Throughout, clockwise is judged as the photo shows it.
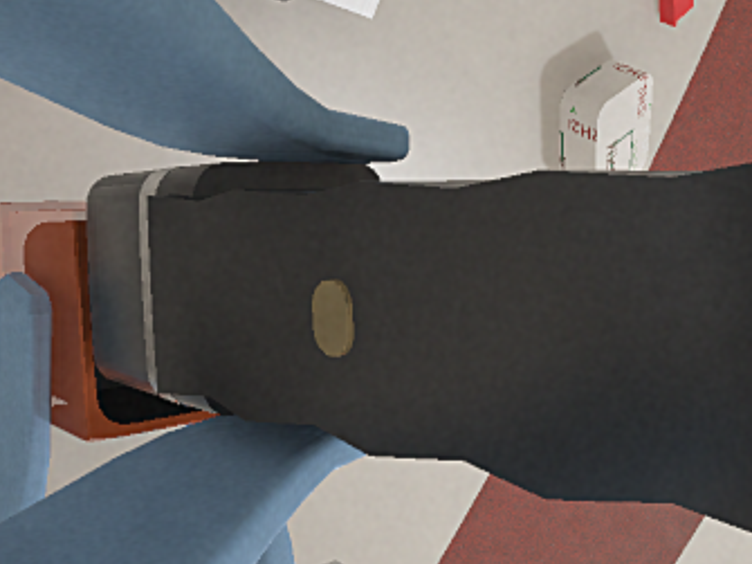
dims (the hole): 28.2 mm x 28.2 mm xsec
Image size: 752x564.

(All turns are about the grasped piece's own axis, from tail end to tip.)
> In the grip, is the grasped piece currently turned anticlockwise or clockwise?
Anticlockwise
